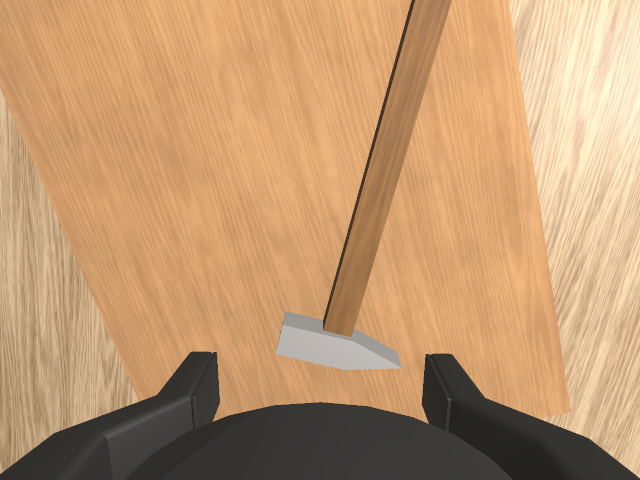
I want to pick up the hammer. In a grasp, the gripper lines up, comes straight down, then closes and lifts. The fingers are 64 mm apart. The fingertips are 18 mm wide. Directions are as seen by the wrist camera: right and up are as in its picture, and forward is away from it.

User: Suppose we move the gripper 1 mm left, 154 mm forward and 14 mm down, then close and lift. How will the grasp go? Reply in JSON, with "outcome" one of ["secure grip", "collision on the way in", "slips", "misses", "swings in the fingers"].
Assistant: {"outcome": "secure grip"}

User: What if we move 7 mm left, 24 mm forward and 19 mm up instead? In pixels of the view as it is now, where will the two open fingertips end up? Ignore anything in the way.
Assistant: (215, 305) and (387, 306)

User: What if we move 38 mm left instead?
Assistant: (98, 377) and (302, 379)

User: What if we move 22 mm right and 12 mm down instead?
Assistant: (287, 414) and (493, 416)

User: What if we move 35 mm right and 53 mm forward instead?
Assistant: (328, 337) and (472, 338)
